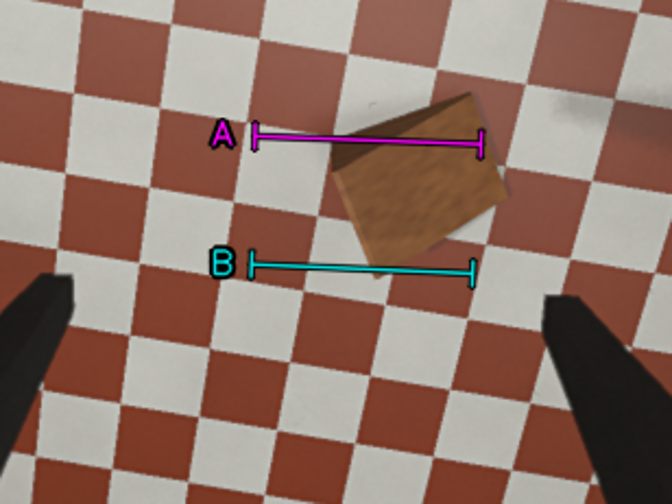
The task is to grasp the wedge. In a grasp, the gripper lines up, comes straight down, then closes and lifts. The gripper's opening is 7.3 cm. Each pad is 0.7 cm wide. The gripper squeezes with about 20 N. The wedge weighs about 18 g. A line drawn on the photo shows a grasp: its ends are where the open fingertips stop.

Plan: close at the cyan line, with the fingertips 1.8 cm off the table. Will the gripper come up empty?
Yes
